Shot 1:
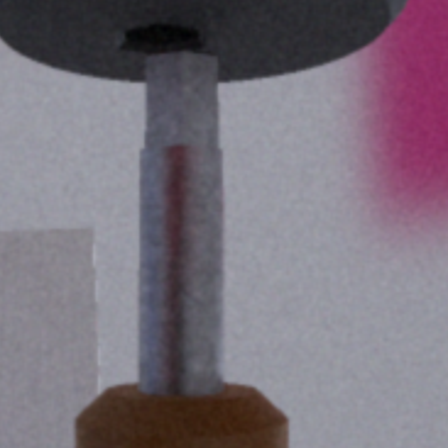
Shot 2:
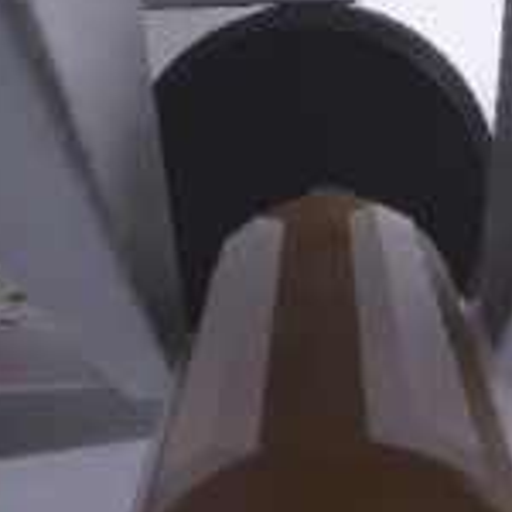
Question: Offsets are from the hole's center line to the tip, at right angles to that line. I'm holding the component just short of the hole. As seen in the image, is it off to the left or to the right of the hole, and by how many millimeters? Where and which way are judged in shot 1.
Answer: To the right, 2.1 mm
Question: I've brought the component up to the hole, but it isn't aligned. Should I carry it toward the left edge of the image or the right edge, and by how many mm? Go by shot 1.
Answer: The left edge, 2.1 mm
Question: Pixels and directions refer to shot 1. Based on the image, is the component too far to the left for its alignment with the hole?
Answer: No
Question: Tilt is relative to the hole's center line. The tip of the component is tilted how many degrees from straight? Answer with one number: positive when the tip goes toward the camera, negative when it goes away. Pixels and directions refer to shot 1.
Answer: +5°
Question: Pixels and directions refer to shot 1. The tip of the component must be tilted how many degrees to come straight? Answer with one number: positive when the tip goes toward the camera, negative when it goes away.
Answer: -5°
